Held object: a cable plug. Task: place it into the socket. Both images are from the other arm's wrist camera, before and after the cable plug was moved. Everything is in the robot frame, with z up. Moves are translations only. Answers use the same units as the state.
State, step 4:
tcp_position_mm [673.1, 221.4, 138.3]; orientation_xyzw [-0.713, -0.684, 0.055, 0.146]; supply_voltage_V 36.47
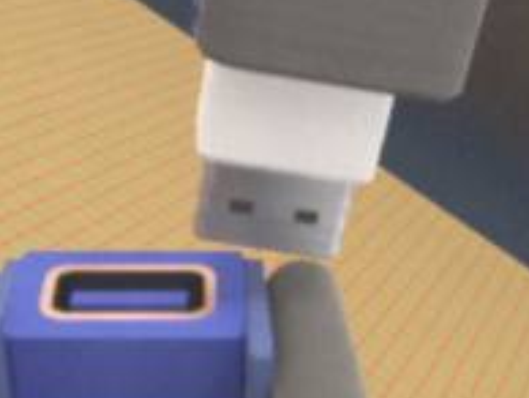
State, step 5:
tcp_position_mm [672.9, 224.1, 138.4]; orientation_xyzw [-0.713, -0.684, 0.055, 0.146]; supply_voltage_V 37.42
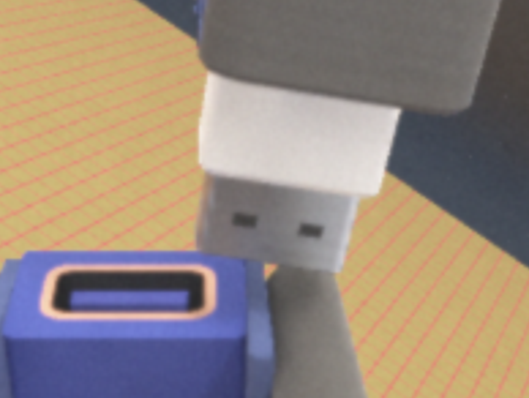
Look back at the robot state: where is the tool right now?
[672.9, 224.1, 138.4]
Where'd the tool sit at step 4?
[673.1, 221.4, 138.3]
